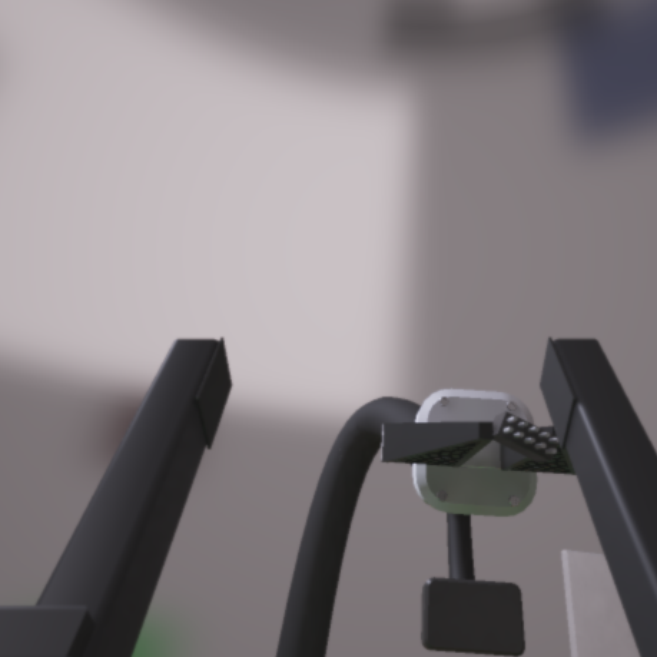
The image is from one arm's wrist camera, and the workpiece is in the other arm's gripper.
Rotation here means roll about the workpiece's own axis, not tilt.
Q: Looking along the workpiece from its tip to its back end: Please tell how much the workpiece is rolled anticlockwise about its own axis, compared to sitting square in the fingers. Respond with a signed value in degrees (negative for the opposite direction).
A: -23
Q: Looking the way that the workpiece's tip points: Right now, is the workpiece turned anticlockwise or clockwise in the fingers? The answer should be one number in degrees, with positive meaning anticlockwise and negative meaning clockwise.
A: 23
